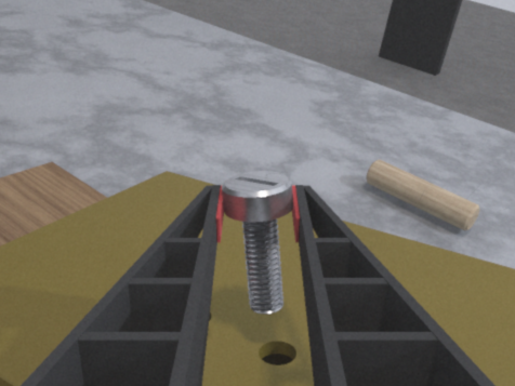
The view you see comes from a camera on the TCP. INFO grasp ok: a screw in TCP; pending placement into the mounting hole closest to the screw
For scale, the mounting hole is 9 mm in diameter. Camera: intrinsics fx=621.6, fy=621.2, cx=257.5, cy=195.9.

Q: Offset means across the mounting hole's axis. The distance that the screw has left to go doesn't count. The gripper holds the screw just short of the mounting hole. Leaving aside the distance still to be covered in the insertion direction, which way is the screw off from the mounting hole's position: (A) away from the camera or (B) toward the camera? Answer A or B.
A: A

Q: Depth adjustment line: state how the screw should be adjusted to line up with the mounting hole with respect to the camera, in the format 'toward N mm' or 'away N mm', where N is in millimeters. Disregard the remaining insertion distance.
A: toward 3.0 mm

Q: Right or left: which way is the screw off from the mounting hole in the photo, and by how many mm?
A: Left, 2.7 mm

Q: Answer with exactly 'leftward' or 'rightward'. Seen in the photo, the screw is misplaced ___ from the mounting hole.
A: leftward

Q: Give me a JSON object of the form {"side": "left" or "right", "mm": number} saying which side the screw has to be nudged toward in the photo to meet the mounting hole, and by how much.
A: {"side": "right", "mm": 2.7}

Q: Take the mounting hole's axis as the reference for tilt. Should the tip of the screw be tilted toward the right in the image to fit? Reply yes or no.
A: no

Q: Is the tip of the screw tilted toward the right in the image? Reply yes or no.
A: yes

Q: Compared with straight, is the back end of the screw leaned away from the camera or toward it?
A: Away from the camera

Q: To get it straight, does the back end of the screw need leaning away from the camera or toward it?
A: Toward the camera
